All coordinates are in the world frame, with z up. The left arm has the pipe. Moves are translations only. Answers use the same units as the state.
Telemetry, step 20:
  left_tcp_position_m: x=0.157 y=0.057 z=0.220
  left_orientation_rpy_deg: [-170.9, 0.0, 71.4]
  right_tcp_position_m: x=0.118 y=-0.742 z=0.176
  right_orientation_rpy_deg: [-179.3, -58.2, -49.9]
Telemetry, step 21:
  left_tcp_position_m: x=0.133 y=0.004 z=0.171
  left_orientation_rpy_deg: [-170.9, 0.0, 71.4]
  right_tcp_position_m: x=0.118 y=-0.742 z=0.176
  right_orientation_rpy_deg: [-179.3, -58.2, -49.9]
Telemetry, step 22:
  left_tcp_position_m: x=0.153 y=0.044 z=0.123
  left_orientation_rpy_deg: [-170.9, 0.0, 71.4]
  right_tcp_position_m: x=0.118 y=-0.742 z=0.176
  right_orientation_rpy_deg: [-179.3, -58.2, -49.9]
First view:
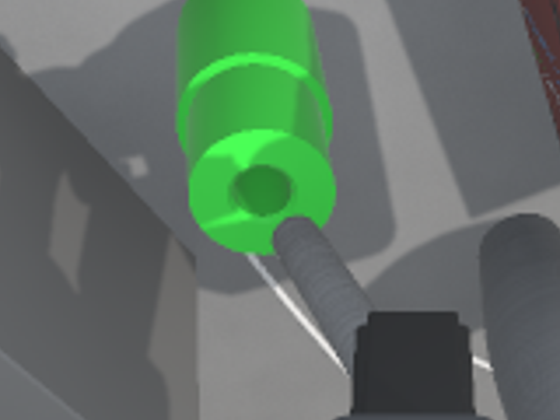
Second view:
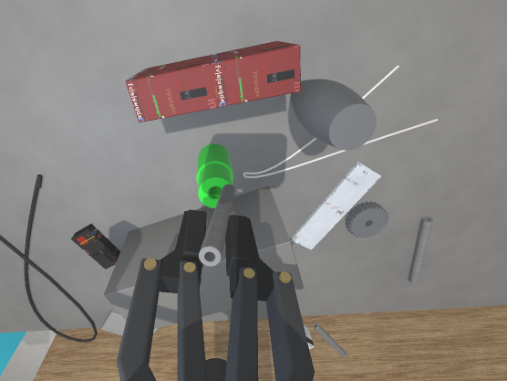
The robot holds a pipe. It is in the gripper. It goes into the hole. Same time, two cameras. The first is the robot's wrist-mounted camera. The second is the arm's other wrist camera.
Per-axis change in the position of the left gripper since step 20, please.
x=-0.004 y=-0.013 z=-0.097

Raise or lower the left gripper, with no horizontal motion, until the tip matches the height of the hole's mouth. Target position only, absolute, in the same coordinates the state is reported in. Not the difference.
x=0.153 y=0.044 z=0.121

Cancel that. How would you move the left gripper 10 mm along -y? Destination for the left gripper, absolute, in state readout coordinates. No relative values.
x=0.153 y=0.034 z=0.123
